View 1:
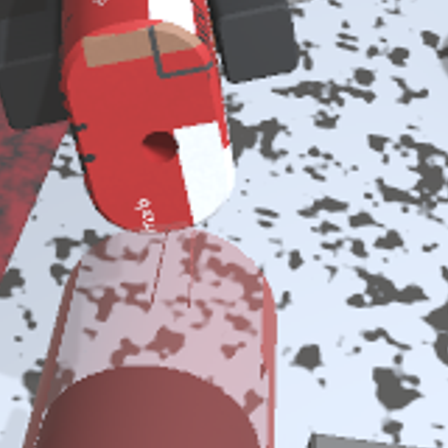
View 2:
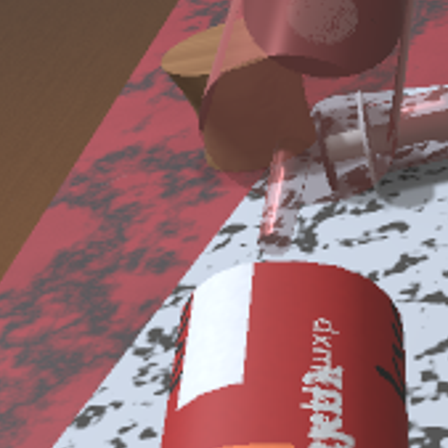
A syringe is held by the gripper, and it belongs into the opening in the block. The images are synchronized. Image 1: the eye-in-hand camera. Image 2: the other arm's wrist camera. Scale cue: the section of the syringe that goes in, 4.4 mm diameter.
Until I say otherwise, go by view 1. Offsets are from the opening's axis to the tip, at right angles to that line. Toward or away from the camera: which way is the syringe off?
Toward the camera
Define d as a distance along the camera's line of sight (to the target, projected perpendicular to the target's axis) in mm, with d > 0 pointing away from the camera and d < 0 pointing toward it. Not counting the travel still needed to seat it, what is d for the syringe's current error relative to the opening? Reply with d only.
-1
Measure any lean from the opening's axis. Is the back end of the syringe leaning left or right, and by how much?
Left, 6.7°
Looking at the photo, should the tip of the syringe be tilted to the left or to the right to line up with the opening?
To the left.
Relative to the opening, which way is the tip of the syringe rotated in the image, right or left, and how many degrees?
Right, 6.7 degrees
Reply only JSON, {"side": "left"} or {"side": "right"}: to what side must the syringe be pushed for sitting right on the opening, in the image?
{"side": "left"}
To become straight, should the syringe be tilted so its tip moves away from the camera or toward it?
It should be tilted so its tip moves toward the camera.
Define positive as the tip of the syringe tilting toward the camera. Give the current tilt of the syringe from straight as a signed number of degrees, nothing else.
-5.4
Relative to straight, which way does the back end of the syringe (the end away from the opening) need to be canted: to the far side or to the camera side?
Far side
